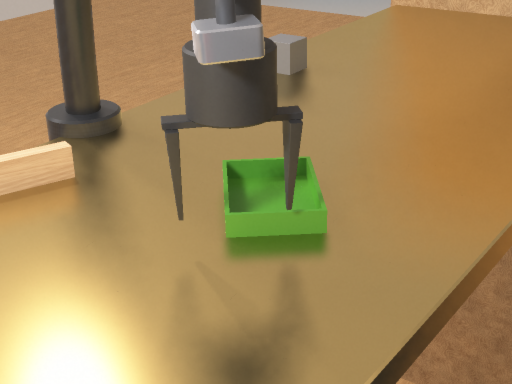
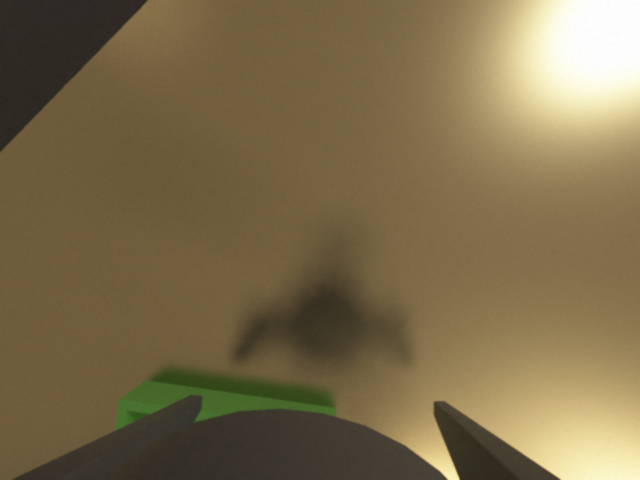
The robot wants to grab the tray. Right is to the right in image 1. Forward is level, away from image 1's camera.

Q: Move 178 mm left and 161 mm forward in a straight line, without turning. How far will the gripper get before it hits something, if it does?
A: About 207 mm
